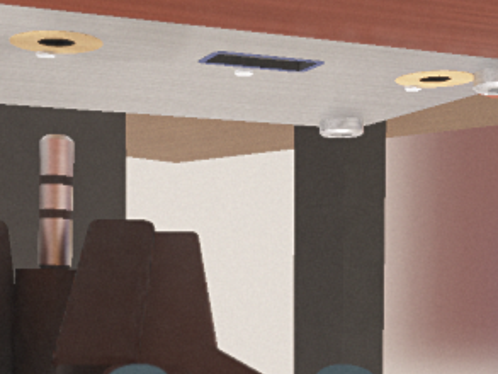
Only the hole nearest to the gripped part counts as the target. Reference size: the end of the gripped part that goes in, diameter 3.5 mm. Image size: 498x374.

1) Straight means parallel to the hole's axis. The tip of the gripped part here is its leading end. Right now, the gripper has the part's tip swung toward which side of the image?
Right
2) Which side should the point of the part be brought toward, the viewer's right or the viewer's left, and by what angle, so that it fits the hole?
The viewer's left, 2°
